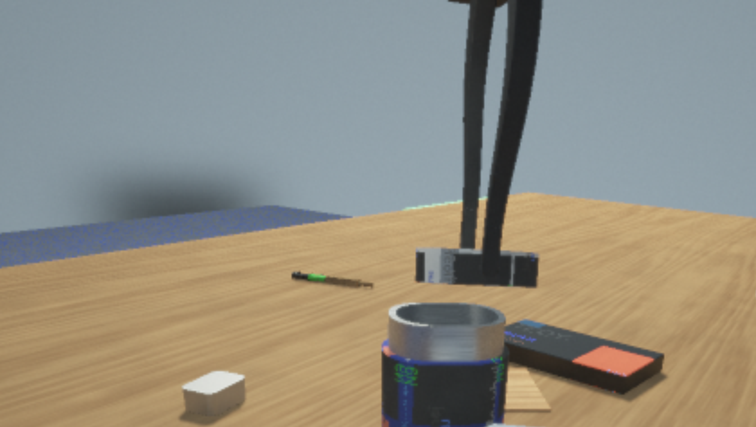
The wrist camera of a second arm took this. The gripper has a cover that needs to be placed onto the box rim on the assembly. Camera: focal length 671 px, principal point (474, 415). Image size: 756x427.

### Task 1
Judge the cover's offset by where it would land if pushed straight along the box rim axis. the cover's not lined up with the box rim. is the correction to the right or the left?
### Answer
to the left
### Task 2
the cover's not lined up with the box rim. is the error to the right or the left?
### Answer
to the right
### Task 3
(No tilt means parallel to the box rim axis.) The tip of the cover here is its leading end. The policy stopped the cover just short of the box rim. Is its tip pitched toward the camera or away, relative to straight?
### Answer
Its tip is pitched toward the camera.
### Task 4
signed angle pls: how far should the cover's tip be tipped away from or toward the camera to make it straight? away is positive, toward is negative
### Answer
+12°
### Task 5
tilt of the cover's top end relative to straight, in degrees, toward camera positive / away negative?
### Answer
-12°
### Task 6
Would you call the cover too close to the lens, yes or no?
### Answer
No
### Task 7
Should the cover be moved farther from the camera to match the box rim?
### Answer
No
